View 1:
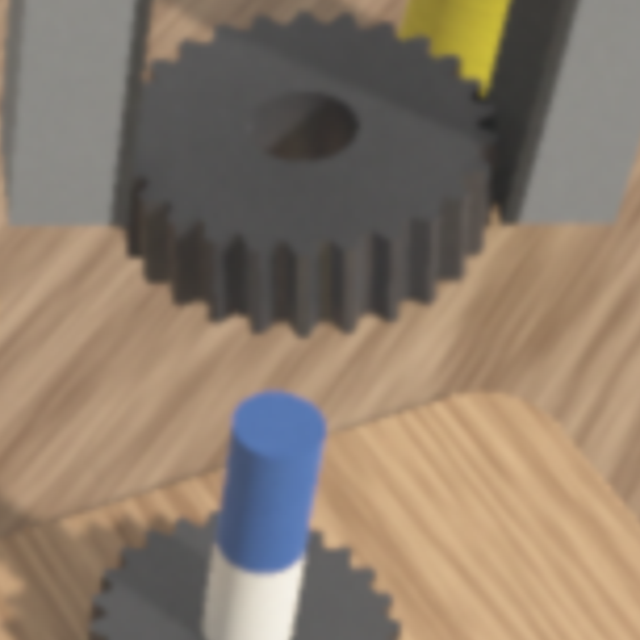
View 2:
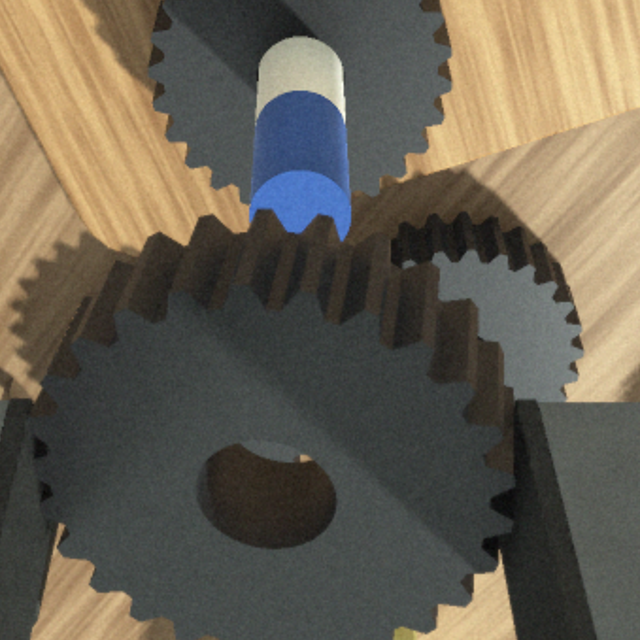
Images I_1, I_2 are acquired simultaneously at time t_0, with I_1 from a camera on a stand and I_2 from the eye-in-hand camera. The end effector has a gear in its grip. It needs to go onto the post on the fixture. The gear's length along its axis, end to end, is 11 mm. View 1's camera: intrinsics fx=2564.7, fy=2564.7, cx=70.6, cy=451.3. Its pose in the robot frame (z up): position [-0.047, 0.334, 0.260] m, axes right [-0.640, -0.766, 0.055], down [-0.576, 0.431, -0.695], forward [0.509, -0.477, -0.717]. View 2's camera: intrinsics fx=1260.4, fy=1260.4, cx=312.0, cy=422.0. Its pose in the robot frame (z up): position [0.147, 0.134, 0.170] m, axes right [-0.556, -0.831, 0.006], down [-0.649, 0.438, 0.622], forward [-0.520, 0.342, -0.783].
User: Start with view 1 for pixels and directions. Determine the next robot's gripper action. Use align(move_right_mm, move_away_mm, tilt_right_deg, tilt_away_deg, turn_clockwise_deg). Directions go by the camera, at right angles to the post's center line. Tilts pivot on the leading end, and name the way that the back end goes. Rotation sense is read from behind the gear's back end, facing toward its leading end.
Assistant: align(1.1, 0.9, 7, 1, 0)
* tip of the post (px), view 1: (279, 424)
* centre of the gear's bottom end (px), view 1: (303, 209)
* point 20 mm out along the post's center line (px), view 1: (299, 297)
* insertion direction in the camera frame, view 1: [-0.06, 0.70, 0.72]
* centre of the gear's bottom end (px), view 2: (284, 411)
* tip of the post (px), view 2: (300, 216)
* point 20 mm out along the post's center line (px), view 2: (299, 320)
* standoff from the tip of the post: 33 mm
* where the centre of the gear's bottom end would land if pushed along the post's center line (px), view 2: (288, 221)
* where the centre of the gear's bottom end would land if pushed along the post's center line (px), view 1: (269, 428)

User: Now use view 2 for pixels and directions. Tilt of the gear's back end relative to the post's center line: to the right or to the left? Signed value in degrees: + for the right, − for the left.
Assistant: -7

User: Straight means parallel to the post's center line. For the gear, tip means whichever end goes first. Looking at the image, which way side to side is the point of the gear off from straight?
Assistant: Right
